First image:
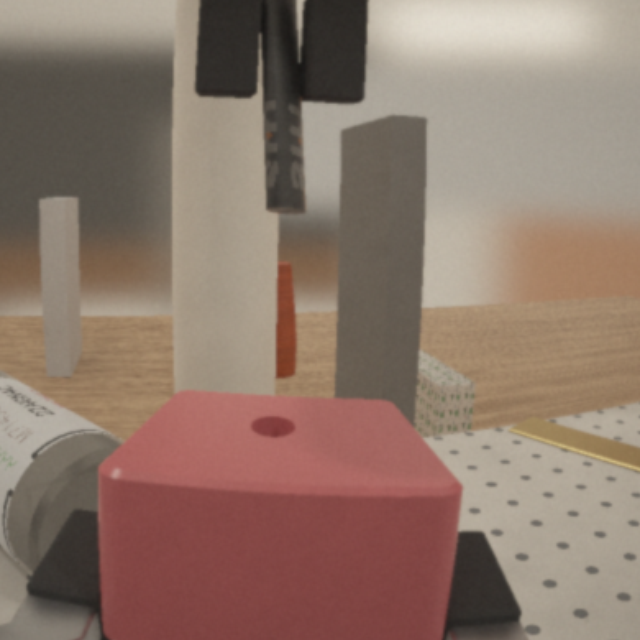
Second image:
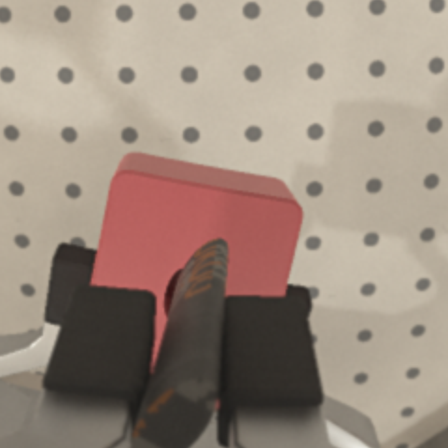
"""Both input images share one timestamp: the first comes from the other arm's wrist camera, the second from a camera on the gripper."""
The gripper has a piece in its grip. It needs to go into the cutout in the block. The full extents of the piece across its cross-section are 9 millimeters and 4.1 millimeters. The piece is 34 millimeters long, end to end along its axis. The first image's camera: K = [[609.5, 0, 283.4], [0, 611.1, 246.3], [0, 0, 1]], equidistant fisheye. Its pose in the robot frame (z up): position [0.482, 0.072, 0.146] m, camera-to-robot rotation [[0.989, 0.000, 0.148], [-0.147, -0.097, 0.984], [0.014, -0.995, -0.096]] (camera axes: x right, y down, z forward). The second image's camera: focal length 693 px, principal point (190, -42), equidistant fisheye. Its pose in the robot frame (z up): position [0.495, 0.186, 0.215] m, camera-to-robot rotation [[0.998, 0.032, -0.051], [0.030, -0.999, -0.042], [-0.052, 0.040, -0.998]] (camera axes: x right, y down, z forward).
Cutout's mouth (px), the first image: (273, 426)
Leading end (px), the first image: (286, 211)
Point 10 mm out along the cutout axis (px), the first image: (277, 331)
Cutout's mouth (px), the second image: (180, 296)
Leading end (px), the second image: (202, 270)
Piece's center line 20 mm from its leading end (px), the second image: (189, 342)
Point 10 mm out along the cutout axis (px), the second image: (179, 322)
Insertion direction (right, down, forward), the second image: [-0.01, 0.10, 0.99]
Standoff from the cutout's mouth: 24.0 mm
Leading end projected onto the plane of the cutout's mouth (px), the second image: (197, 216)
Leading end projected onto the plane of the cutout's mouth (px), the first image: (276, 402)

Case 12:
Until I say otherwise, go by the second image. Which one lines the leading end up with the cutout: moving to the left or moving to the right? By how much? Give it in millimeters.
3.0 mm left

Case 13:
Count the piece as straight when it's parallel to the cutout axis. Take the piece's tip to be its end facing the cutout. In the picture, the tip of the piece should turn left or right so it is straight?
left

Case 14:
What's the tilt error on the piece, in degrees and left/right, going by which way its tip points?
5° right

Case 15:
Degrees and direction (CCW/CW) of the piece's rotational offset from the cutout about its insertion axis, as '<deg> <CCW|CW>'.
21 CW

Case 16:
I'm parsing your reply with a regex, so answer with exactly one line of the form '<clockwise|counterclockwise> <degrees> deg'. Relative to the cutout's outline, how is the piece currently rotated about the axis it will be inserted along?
clockwise 21 deg

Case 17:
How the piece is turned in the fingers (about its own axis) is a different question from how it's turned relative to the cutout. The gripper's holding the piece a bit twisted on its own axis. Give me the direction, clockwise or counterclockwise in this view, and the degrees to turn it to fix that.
Counterclockwise, 29°

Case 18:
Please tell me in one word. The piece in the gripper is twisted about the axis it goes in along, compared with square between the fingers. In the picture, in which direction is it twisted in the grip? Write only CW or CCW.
CW

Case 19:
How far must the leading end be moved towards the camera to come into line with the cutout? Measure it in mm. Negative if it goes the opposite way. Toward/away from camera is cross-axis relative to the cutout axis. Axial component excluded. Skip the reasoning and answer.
-12.8

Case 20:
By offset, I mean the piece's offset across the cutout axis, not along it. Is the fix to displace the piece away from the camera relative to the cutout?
Yes

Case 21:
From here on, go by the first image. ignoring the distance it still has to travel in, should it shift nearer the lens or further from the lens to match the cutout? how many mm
nearer the lens, 13.2 mm

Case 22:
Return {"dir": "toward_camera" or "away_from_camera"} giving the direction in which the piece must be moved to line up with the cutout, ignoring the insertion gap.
{"dir": "toward_camera"}
